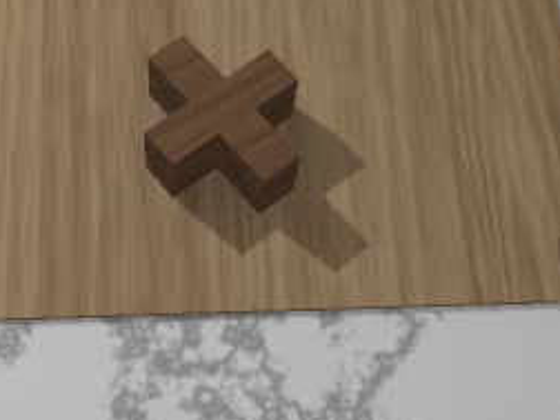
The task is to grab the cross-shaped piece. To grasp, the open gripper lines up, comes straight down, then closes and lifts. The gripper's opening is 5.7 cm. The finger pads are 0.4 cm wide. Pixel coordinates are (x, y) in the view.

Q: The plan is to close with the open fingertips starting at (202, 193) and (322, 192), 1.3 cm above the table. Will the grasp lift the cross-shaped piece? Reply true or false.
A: false
